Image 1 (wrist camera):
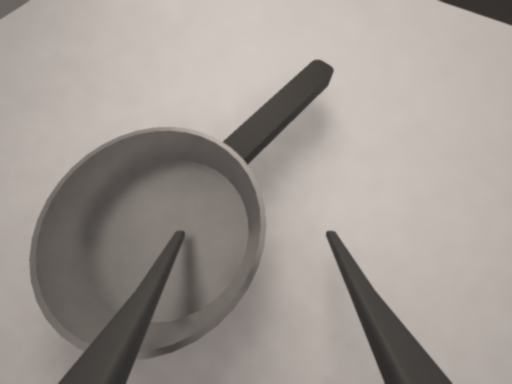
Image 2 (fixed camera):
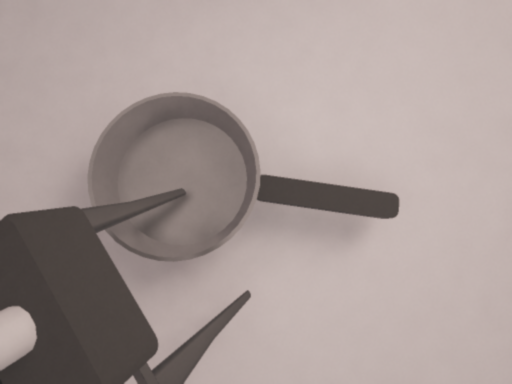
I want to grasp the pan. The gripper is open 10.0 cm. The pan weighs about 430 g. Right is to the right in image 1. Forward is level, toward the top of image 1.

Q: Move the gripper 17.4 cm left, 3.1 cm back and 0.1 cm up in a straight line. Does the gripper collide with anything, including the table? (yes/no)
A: yes
